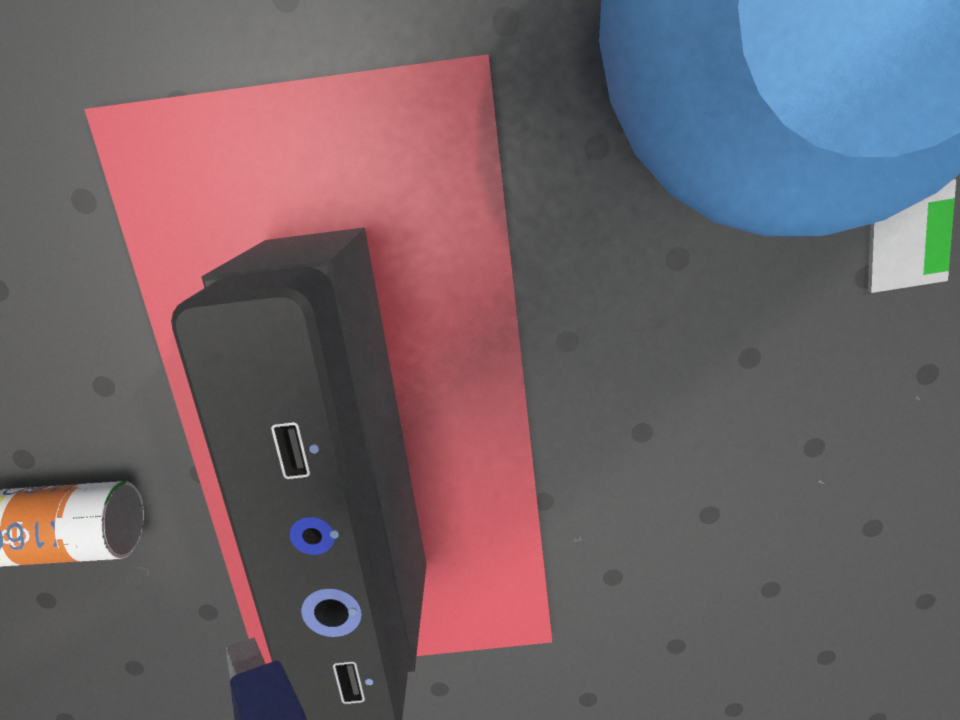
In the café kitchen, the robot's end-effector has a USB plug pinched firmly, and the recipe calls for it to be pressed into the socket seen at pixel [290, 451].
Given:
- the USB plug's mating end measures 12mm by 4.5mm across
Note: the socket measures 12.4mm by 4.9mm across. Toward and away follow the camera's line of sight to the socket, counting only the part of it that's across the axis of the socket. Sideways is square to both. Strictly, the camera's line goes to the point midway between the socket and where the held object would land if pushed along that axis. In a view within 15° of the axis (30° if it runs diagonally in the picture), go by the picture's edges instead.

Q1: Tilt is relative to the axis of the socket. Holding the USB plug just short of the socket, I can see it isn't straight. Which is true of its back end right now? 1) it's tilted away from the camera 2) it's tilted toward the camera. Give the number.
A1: 2
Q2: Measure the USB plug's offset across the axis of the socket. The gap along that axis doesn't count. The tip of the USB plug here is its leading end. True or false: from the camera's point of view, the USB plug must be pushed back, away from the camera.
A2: False
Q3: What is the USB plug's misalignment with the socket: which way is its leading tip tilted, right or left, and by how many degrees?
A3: Left, 22 degrees
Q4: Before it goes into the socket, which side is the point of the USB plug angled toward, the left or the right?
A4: It's angled toward the left.
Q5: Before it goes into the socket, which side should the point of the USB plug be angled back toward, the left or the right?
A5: It should be angled back toward the right.
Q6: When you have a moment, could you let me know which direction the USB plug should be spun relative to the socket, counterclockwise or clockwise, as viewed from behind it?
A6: Counterclockwise
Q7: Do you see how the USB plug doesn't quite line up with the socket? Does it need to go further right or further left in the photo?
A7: It needs to go further left.
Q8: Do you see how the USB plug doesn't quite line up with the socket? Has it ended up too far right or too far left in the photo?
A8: It's ended up too far right.
